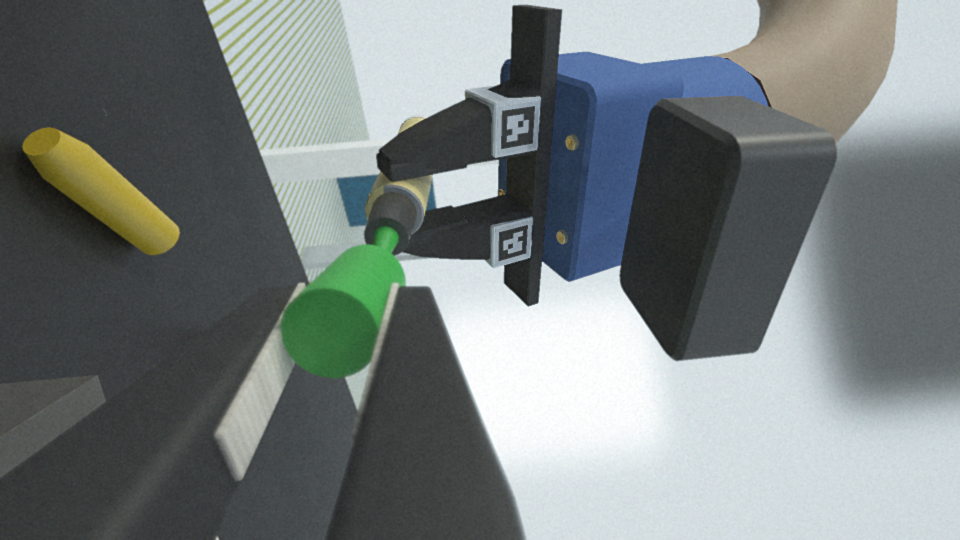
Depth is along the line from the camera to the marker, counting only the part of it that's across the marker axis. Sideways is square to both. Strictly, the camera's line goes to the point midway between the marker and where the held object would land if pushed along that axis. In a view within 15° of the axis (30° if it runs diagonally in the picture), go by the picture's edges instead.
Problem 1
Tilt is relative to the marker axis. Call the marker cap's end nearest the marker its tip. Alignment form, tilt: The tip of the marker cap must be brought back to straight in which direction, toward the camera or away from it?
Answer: The tip must be brought back 13.3° toward the camera.
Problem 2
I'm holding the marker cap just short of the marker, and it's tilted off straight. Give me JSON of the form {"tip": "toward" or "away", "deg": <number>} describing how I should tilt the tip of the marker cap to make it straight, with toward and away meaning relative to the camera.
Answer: {"tip": "toward", "deg": 13.3}
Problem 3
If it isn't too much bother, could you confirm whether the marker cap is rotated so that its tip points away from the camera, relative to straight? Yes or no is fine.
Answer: Yes
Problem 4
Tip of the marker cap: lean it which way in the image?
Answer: Left
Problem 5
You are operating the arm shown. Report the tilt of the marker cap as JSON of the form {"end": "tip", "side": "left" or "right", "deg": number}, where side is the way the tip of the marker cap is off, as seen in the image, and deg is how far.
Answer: {"end": "tip", "side": "right", "deg": 6.6}
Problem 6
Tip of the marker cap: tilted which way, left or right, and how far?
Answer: 6.6° to the right
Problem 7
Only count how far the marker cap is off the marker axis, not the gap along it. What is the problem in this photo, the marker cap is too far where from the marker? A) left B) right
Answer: A
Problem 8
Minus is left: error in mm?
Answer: -1 mm
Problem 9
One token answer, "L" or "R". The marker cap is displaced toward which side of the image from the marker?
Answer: L
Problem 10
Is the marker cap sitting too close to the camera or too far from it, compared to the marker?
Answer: Too close
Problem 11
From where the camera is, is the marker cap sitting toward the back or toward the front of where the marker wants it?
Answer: front
